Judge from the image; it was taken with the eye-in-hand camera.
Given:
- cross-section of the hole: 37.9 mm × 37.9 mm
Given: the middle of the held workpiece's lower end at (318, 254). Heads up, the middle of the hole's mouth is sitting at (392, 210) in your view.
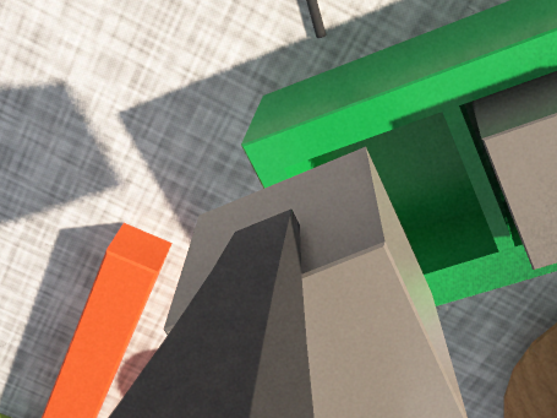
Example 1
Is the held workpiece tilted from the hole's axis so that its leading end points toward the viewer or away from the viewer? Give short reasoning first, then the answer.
If it were straight, the held workpiece would be seen about 35° from end-on
It's seen about 30° from end-on
Its tail end leans 35 - 30 = 5° toward the viewer, so its leading end points away from the viewer
So: away
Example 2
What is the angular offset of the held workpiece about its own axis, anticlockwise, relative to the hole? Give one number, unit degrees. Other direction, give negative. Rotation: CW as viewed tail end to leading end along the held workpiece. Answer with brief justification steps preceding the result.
Across its leading end, its midline runs from (240, 285) to (397, 222)
Matched to the hole, that would run from (240, 285) to (397, 222)
So it's rolled about 0°
So: 0
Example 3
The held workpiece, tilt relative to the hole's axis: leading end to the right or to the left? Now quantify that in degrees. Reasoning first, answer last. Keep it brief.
Leading end at (318, 254)
30 mm back along its center line: (320, 359)
If it were straight, that would be at (298, 370)
The difference has a component of 21.3 px to the right
At about 6.78 px/mm, that's 21.3 / 6.78 = 3.1 mm
Its tail end leans asin(3.1 / 30) = 6° that way, so its leading end points to the left
So: left, 6°
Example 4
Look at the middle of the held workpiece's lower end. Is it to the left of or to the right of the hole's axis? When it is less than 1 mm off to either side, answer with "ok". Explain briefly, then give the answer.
Leading end at (318, 254), hole at (392, 210)
Gap along the axis ≈ 31.3 mm
Pushed straight in, it lands at (331, 175)
Its miss has a component of 63.9 px to the left
Scale that way ≈ 4.4 px/mm
Offset = 63.9 / 4.4 = 14.5 mm
So: left
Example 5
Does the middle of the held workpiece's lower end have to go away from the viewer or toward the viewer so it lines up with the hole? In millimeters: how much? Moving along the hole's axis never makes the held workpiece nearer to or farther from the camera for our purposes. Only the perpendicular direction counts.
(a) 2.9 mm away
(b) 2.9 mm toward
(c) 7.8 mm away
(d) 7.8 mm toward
c
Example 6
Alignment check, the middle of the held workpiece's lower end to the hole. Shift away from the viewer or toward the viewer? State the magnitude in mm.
away, 7.8 mm
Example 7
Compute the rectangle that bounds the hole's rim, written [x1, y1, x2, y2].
[283, 111, 499, 297]
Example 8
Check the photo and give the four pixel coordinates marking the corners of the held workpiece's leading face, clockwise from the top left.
(202, 215), (364, 148), (428, 291), (276, 349)
